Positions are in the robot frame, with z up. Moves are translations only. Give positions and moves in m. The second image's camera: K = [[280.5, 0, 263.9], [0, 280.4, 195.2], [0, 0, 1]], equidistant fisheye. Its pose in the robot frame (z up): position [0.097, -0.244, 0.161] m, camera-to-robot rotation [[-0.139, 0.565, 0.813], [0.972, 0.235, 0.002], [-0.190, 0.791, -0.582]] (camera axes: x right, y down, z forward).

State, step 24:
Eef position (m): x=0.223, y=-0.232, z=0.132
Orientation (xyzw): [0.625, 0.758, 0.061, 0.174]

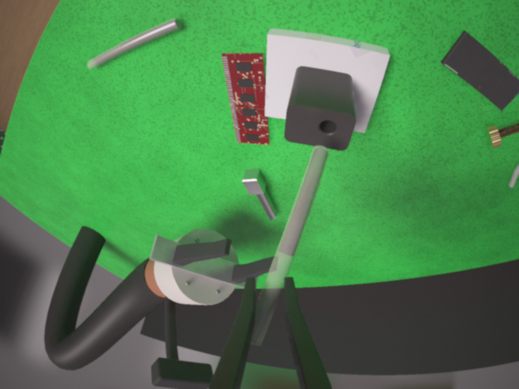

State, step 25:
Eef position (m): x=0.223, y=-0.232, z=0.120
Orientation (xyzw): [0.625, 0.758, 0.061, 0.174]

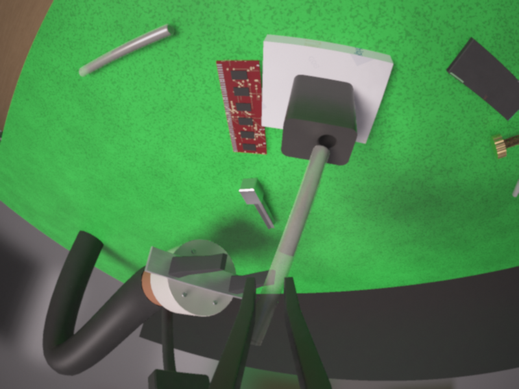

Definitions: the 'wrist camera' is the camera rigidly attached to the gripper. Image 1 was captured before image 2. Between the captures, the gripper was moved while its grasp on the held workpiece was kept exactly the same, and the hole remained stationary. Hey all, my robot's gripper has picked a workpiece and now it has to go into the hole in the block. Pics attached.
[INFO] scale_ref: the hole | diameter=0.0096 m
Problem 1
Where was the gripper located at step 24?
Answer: x=0.223, y=-0.232, z=0.132

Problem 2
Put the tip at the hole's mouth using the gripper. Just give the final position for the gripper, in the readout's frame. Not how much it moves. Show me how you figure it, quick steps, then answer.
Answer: Now at x=0.223, y=-0.232, z=0.120
Move by x=-0.003, y=0.002, z=-0.003
x: 0.223 - 0.003 = 0.220
y: -0.232 + 0.002 = -0.230
z: 0.120 - 0.003 = 0.117
Final answer: x=0.220, y=-0.230, z=0.117

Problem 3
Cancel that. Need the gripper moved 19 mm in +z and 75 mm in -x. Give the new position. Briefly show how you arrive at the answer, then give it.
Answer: Now at x=0.223, y=-0.232, z=0.120
Move by x=-0.075, y=0.000, z=0.019
x: 0.223 - 0.075 = 0.148
y: -0.232 + 0.000 = -0.232
z: 0.120 + 0.019 = 0.139
Final answer: x=0.148, y=-0.232, z=0.139
